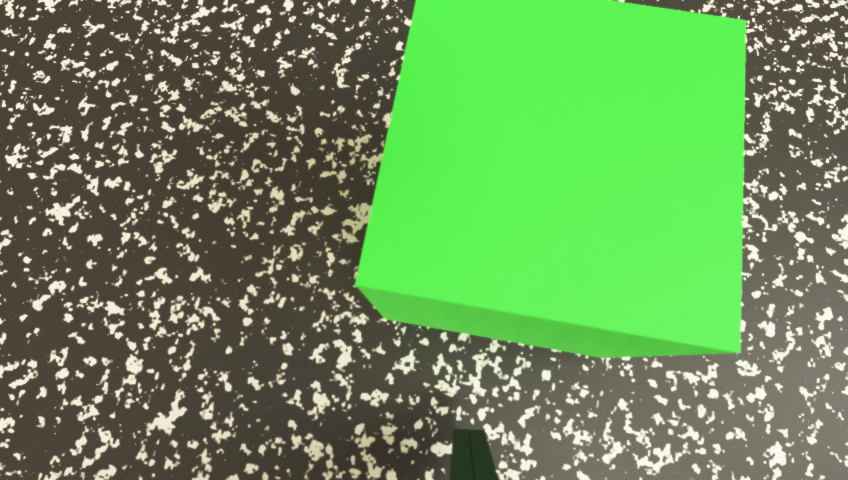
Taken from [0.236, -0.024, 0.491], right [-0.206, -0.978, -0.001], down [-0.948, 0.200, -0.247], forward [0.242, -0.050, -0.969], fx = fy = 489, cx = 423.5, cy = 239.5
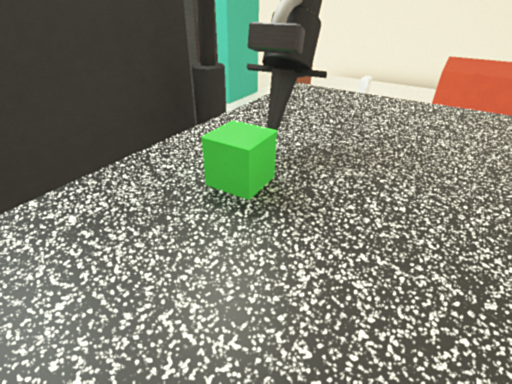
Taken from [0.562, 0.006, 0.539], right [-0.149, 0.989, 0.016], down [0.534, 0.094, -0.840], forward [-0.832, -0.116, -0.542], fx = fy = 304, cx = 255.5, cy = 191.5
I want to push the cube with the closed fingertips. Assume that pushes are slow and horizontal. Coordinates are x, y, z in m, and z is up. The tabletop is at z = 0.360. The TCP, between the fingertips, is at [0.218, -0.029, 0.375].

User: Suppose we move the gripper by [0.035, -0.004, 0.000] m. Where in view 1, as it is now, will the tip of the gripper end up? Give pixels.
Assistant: [448, 287]

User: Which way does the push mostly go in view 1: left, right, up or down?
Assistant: up

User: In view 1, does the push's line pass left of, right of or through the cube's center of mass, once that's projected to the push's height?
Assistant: Left of it

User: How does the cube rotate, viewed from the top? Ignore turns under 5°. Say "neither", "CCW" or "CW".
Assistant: CW
